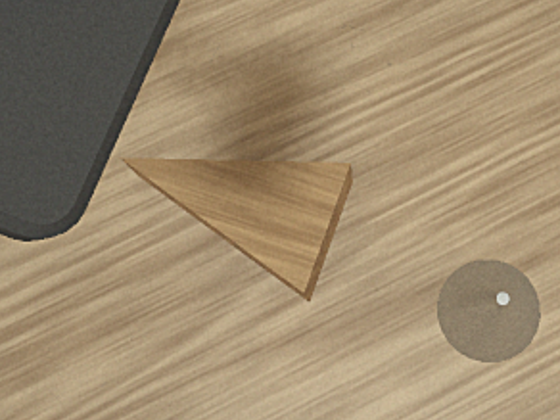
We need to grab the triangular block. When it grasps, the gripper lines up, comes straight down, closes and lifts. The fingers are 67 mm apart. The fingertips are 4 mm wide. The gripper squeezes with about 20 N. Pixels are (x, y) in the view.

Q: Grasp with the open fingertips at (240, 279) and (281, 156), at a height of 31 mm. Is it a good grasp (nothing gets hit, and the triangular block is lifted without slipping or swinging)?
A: Yes.
